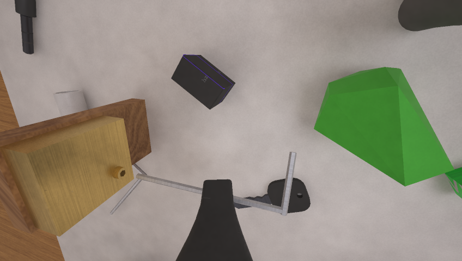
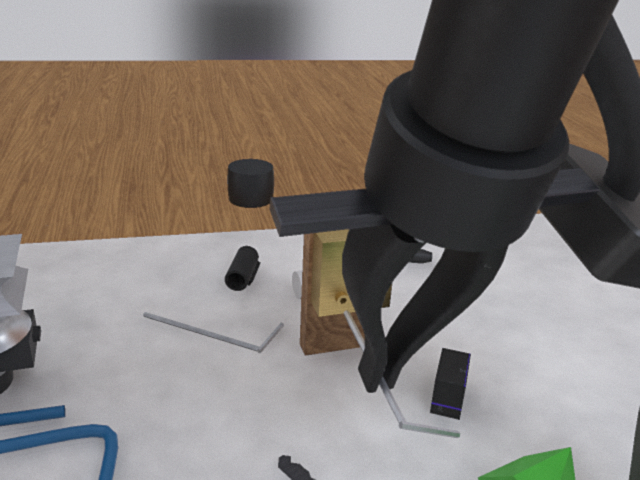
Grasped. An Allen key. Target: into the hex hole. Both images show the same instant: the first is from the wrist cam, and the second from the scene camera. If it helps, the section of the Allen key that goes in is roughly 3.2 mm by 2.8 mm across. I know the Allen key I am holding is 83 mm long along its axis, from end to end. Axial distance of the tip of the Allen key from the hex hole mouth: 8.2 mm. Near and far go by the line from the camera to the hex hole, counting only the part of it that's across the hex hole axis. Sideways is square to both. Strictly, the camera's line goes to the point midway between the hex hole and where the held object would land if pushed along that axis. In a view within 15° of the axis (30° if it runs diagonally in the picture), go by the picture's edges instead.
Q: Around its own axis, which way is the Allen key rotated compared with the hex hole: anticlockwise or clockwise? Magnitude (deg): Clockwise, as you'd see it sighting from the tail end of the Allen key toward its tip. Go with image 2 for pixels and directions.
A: Unclear from this view: somewhere between 54° clockwise and 16° clockwise. A closer look or another angle would help.
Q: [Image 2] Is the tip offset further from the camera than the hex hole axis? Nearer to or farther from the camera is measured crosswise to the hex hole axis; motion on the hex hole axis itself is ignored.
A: yes
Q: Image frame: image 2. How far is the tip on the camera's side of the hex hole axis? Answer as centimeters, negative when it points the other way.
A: -0.1
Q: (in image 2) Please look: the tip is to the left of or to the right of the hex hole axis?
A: left
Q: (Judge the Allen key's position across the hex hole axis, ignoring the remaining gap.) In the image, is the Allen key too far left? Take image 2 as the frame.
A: Yes
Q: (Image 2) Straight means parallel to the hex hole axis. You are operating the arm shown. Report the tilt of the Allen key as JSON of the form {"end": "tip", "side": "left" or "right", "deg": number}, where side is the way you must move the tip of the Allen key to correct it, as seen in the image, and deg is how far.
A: {"end": "tip", "side": "left", "deg": 3}
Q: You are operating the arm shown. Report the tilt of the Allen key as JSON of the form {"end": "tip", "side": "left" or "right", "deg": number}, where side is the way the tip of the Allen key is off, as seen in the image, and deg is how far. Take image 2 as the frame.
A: {"end": "tip", "side": "right", "deg": 3}
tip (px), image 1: [137, 175]
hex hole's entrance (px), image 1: [122, 173]
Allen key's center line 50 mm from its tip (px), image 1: [220, 195]
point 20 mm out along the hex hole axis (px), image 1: [152, 180]
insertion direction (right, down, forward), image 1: [-0.96, -0.13, 0.26]
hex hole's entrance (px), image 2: [343, 300]
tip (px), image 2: [346, 312]
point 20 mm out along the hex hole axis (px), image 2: [356, 321]
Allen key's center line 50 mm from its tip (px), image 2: [378, 375]
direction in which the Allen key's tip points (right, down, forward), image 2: [-0.26, -0.48, 0.84]
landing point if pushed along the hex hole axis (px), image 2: [341, 304]
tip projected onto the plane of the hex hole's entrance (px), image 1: [125, 173]
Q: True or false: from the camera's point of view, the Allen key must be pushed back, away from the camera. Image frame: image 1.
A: False
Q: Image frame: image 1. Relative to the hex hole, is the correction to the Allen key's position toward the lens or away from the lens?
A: Toward the lens
